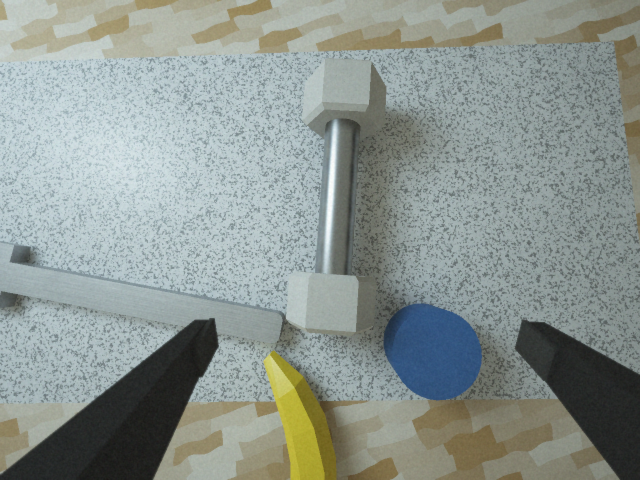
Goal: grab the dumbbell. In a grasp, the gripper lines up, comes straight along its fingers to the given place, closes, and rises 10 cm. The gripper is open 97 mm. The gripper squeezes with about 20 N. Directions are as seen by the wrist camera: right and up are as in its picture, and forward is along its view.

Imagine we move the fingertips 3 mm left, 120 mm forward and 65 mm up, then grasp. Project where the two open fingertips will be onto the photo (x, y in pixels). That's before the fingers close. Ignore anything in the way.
[269, 191] and [402, 191]

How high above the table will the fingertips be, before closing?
7 mm

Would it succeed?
Yes
